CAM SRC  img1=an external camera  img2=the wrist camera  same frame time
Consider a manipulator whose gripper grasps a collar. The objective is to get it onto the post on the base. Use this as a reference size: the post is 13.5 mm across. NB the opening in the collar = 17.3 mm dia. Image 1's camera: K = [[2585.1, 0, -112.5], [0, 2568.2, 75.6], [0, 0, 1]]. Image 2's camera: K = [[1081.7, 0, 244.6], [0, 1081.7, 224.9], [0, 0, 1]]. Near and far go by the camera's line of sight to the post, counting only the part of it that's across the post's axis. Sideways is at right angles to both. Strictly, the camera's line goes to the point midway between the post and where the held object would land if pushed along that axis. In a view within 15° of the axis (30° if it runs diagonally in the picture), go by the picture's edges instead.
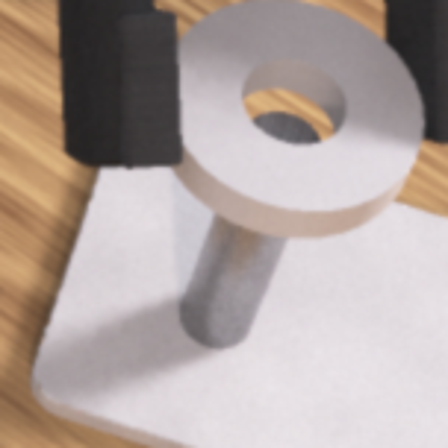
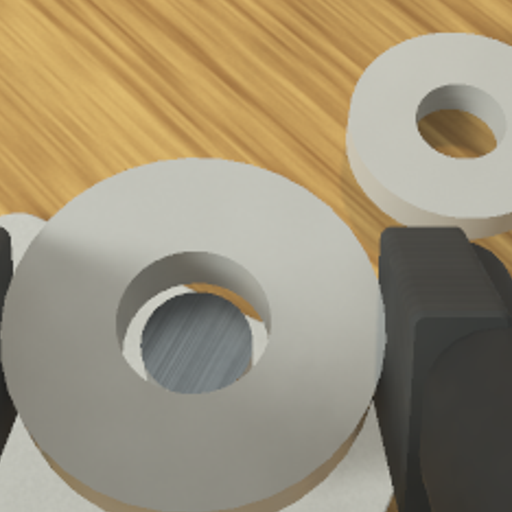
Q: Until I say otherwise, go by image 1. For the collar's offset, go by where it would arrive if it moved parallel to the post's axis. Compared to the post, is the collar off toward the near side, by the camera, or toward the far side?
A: Toward the far side, 1 mm.
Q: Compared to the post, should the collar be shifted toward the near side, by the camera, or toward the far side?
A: Toward the near side, 1 mm.
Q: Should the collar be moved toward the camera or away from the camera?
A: toward the camera
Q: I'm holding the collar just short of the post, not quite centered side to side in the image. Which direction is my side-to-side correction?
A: Rightward.
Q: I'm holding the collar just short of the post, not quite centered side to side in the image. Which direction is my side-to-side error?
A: Leftward.
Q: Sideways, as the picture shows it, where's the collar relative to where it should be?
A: Too far left
